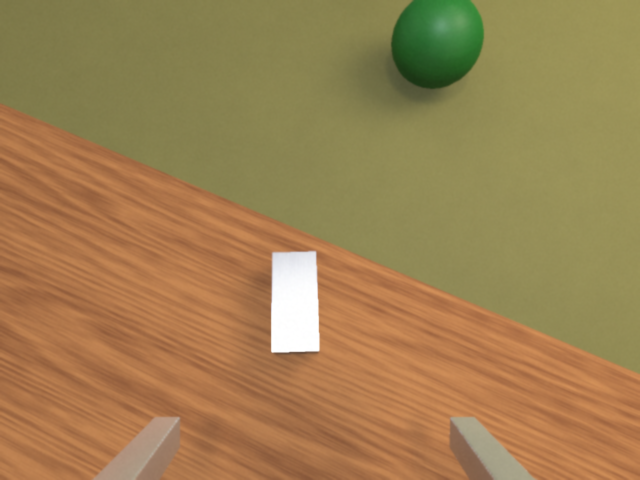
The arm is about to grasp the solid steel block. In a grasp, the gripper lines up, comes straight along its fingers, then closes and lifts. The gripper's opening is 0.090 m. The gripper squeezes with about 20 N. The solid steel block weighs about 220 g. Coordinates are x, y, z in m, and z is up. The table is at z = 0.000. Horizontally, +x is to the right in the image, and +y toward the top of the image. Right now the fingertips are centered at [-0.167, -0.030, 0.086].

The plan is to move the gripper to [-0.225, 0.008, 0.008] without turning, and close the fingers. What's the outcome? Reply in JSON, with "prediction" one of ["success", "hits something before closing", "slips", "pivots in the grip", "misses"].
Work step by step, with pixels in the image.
Open fingertips: [122, 339] and [290, 340]
Their height above the table: 0.008 m
Way in: a finger hits the solid steel block at [288, 350].
Answer: {"prediction": "hits something before closing"}

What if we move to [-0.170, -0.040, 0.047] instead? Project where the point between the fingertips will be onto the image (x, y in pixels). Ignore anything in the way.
[308, 449]

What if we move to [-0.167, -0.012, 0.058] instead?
[315, 377]

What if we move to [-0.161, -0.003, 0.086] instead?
[332, 349]

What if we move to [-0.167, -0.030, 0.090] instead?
[315, 434]
